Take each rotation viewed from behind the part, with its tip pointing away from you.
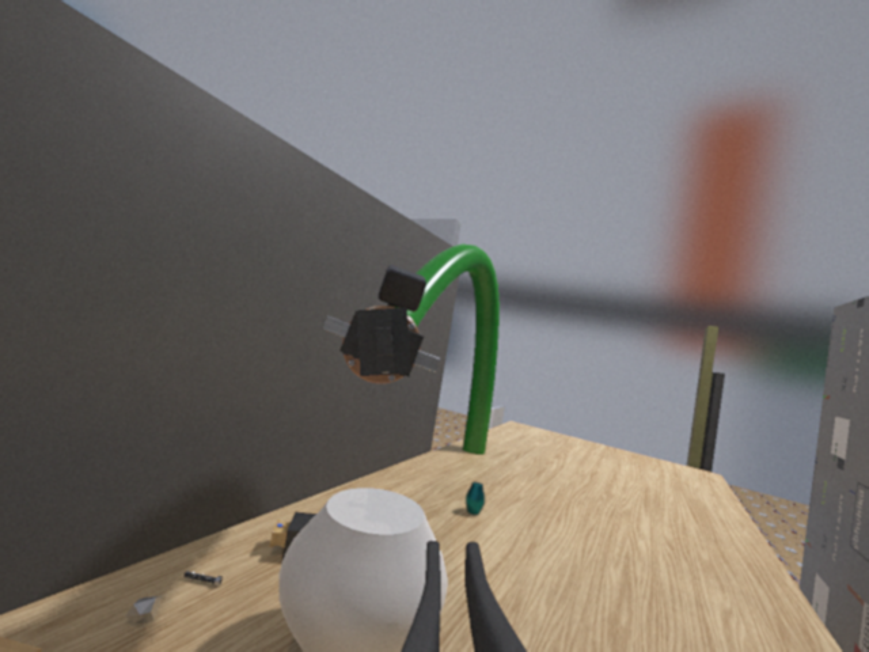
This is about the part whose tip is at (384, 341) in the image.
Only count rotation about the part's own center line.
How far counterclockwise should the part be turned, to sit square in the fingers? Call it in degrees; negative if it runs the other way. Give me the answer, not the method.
+24
